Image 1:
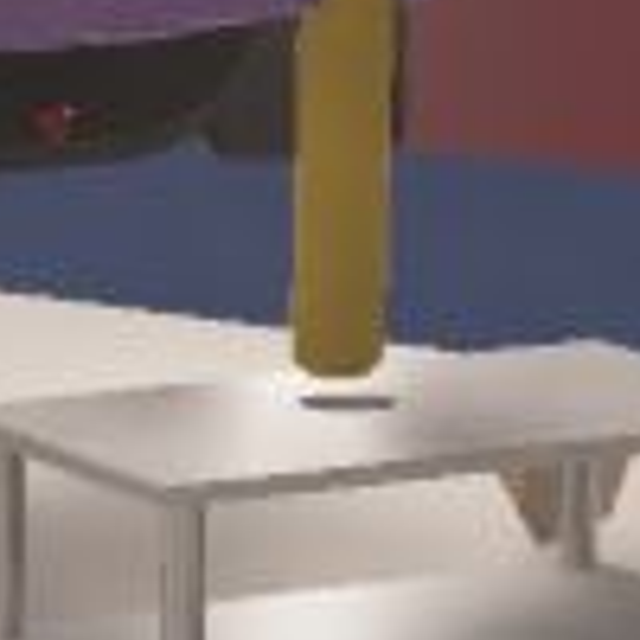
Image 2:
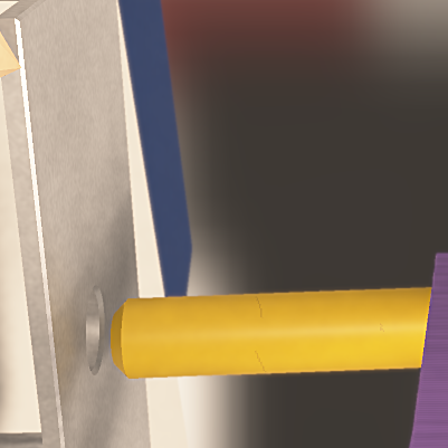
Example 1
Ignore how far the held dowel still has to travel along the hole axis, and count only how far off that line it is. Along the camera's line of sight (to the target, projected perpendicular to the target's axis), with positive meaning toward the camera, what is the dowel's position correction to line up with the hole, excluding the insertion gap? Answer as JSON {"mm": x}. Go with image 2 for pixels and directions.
{"mm": -1.3}
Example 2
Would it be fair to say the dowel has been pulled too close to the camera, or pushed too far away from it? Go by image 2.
pulled
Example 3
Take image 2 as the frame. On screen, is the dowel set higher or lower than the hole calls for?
lower
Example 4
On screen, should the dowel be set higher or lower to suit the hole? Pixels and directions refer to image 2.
higher
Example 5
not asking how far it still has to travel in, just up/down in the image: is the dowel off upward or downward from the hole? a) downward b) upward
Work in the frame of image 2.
a
